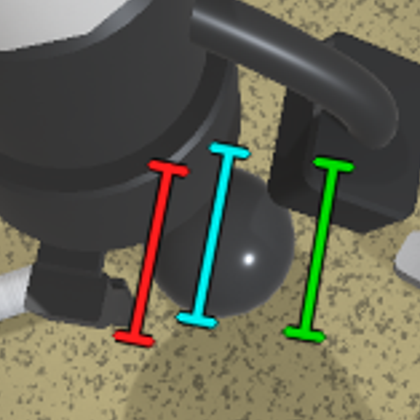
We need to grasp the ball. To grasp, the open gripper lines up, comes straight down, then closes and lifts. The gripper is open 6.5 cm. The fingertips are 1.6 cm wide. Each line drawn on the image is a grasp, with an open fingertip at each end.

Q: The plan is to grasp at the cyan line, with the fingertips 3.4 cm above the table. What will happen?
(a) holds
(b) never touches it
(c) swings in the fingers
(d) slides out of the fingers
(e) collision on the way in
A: a
